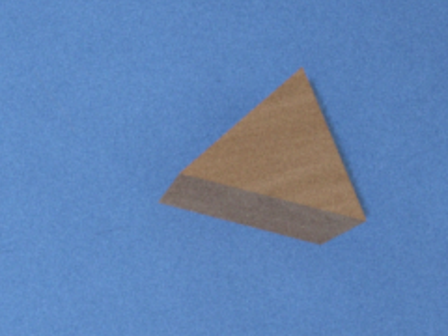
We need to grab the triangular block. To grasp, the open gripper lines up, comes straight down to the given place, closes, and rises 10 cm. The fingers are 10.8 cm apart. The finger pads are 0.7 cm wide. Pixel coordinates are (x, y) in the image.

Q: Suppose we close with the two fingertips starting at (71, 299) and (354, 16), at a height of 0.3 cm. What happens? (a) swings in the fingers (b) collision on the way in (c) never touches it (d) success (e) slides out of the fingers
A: d
